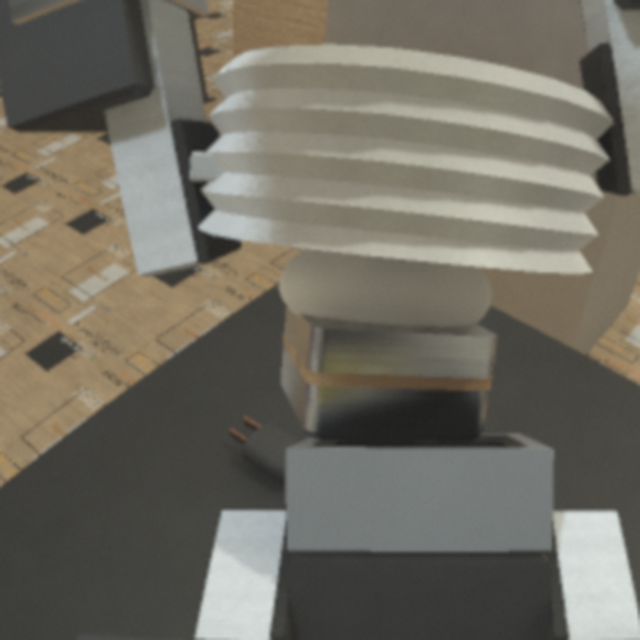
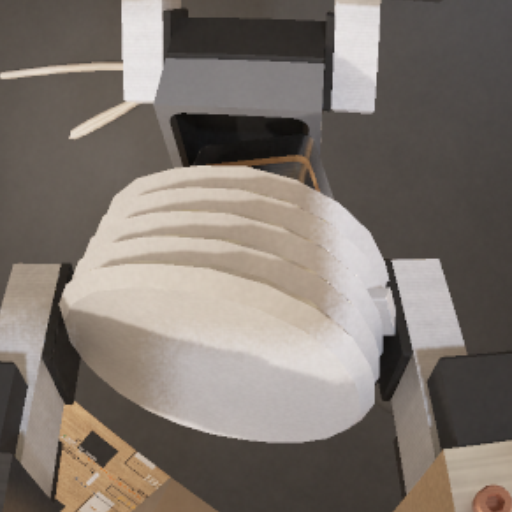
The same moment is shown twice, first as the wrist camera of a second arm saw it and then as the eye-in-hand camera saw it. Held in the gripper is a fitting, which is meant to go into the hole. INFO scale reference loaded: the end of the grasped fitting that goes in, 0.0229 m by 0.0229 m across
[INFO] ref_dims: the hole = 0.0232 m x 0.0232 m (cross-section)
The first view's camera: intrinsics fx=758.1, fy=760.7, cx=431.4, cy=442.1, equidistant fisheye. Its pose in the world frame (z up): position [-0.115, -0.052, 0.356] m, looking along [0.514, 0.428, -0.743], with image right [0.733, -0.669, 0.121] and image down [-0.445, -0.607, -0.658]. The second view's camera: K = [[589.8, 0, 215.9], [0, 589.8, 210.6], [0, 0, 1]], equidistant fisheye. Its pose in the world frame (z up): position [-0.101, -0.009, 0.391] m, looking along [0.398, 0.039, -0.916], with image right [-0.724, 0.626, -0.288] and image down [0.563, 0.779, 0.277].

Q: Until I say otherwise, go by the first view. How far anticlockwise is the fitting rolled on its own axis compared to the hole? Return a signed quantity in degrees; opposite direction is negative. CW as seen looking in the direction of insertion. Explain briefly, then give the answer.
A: Across its tip, its midline runs from [294, 411] to [451, 414]
Matched to the hole, that would run from [294, 403] to [456, 422]
So it's rolled about 19° anticlockwise
Answer: 19
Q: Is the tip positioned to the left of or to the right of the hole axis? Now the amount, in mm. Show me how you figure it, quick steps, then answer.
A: Tip at [375, 412], hole at [419, 439]
Gap along the axis ≈ 3.3 mm
Pushed straight in, it lands at [375, 437]
Its miss has a component of 44.5 px to the left
Scale that way ≈ 7.68 px/mm
Offset = 44.5 / 7.68 = 5.8 mm
Answer: Left, 5.8 mm
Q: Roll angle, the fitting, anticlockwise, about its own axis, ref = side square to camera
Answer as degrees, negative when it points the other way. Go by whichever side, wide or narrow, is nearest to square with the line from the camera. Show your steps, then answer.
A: Across its tip, its midline runs from [294, 411] to [451, 414]
Square to the camera, that would run from [294, 404] to [456, 421]
So it's rolled about 16° anticlockwise
Answer: 16
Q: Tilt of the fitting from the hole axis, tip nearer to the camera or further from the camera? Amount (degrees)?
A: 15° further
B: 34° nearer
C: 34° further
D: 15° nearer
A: A
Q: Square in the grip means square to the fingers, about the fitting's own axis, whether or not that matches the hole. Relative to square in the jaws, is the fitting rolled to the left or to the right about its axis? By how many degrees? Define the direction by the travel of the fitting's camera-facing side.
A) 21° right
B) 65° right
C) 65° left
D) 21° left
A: A
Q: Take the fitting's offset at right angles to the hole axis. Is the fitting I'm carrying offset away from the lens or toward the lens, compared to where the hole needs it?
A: It's offset away from the lens.
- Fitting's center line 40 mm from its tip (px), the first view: [410, 105]
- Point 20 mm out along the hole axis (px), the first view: [420, 283]
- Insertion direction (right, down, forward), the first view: [0.00, 1.00, 0.07]
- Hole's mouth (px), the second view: [242, 155]
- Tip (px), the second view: [272, 183]
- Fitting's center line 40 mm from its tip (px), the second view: [214, 363]
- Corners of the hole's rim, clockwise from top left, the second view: [173, 115], [303, 122], [302, 190], [192, 183]
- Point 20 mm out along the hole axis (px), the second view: [228, 250]
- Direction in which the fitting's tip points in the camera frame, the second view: [0.28, -0.71, 0.65]
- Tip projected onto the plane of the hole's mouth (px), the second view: [274, 168]
